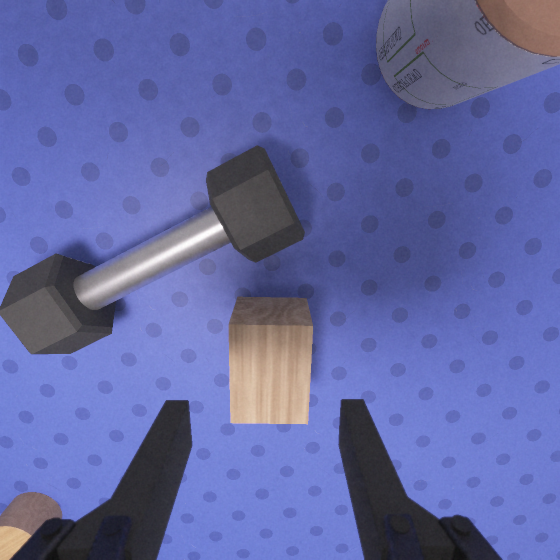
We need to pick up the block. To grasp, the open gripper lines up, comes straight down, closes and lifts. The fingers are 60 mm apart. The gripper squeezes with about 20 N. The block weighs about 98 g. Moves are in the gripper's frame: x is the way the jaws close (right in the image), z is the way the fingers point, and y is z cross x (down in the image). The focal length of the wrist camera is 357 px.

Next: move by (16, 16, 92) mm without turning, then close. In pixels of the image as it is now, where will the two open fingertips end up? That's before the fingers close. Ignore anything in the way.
(248, 351) and (339, 350)

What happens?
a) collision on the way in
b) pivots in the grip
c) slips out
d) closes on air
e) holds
a
